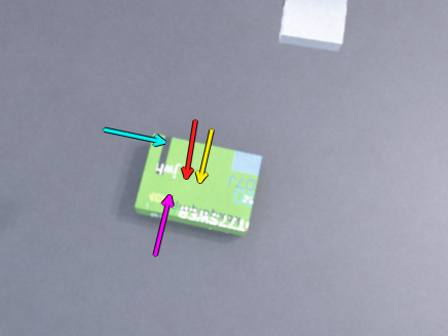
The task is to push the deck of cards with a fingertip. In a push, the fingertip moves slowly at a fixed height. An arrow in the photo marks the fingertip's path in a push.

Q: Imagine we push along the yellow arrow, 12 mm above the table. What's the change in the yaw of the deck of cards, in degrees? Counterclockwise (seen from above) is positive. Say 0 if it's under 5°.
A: 0
